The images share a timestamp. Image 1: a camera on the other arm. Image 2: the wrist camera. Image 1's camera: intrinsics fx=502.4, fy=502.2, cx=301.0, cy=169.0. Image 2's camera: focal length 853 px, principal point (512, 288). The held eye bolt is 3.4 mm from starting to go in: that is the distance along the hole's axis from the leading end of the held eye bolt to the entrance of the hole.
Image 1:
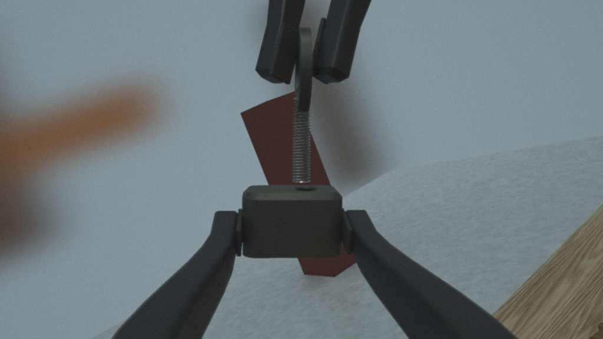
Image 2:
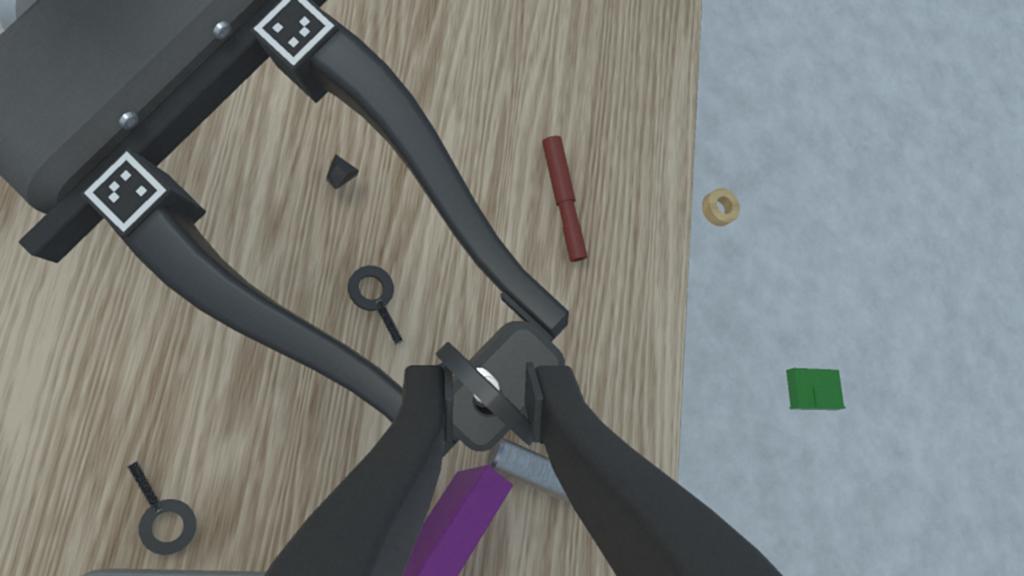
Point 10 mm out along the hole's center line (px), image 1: (306, 159)
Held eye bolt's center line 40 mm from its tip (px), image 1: (303, 56)
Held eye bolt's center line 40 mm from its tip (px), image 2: (489, 395)

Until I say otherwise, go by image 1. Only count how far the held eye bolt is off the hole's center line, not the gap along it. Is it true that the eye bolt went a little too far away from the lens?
No
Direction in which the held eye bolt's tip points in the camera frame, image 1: [-0.01, 0.99, 0.14]
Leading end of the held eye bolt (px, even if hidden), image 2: (479, 380)
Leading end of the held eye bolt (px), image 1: (301, 181)
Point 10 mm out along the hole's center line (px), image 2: (491, 405)

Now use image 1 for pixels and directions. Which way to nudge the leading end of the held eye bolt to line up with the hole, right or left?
Right

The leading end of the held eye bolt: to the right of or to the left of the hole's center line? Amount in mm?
Left, 1.6 mm
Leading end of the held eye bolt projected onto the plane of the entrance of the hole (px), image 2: (478, 379)
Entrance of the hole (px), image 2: (488, 401)
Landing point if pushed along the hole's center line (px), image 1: (301, 191)
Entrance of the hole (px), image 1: (306, 188)
